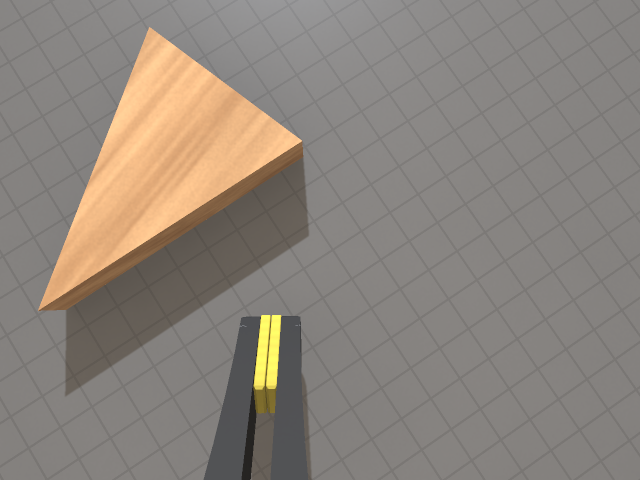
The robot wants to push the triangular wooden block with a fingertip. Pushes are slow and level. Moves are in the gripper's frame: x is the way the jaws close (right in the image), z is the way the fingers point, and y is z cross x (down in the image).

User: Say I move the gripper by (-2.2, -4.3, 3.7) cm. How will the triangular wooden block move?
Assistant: It slides, and turns counterclockwise by about 35° (seen from above).

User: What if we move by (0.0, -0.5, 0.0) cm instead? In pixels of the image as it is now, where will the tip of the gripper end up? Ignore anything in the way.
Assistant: (270, 308)

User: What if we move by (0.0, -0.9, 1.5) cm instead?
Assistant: (273, 255)
